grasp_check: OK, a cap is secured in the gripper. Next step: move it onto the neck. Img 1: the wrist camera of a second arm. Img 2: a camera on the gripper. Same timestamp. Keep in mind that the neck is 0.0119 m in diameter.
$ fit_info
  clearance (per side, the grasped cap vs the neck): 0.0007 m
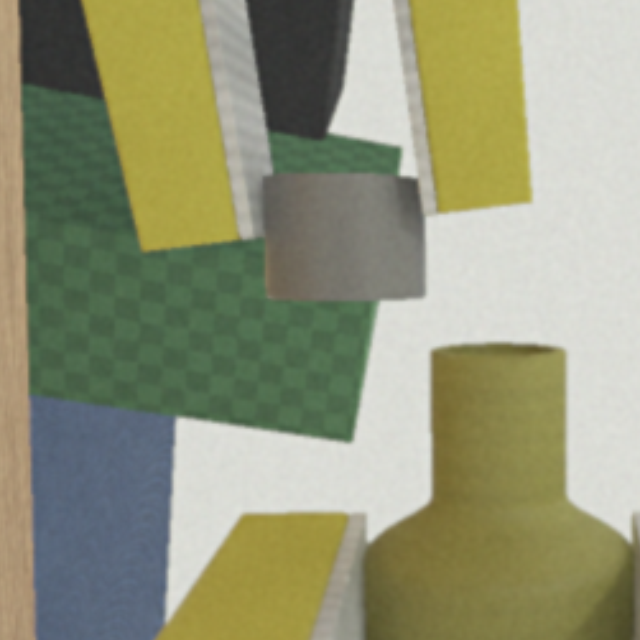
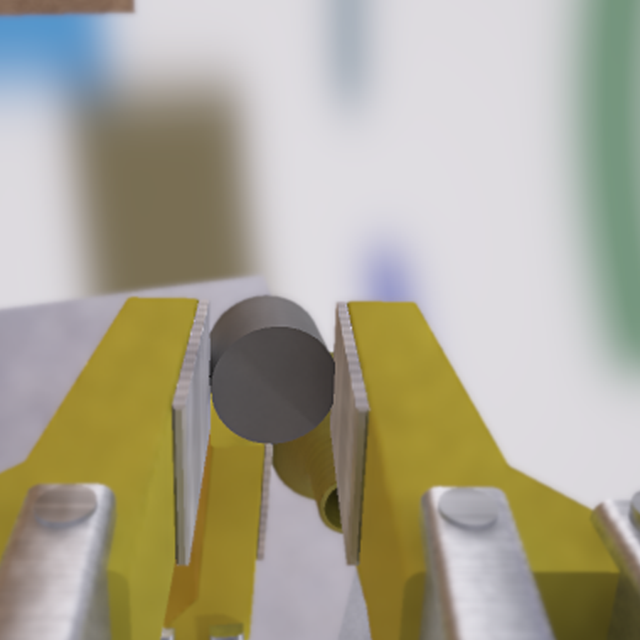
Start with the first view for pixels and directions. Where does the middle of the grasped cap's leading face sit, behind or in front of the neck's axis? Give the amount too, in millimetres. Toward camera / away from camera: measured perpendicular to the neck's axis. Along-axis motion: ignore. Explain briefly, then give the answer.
The first view: leading end at (347, 298), neck at (498, 349)
The second view: leading end at (264, 348), neck at (352, 505)
Let g be the gap along the axis, d the offset away from the first view's camera, and s the offset to the right in the first view
s ≈ -14.4 mm
In the first view it looks 5.6 mm out along the axis: 0.99 g + 0.11 d + 0.01 s = 5.6
In the second view it looks -25.5 mm out along the axis: 0.62 g - 0.75 d + 0.22 s = -25.5
Solving: g = 2.3 mm, d = 31.7 mm
=> 31.7 mm behind
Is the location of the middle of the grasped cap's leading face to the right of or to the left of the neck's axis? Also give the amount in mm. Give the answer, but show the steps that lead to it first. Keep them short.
Leading end at (347, 298), neck at (498, 349)
Gap along the axis ≈ 2.2 mm
Pushed straight on, it lands at (348, 317)
Its miss has a component of 147.7 px to the left
Scale that way ≈ 10.27 px/mm
Offset = 147.7 / 10.27 = 14.4 mm
=> 14.4 mm left
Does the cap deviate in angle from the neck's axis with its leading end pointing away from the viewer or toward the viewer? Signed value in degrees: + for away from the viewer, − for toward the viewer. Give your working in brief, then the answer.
If it were straight, the cap would be seen about 86° from end-on
It's seen about 88° from end-on
Its rear end leans 88 - 86 = 2° away from the viewer, so its leading end points toward the viewer
=> -2
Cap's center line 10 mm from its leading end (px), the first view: (345, 206)
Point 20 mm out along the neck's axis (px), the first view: (497, 108)
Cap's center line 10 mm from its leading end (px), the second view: (272, 377)
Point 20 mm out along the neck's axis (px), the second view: (382, 591)
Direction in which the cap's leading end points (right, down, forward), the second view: [-0.16, -0.28, 0.95]
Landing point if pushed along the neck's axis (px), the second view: (262, 342)
